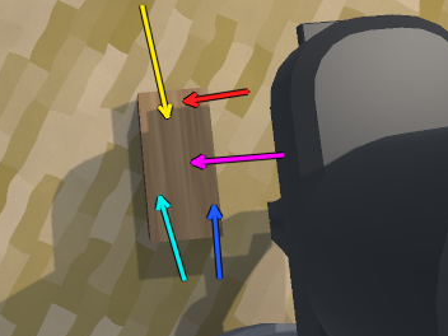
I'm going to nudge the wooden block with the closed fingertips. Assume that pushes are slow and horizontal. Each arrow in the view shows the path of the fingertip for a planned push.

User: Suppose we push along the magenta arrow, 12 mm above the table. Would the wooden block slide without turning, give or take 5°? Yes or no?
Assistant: Yes
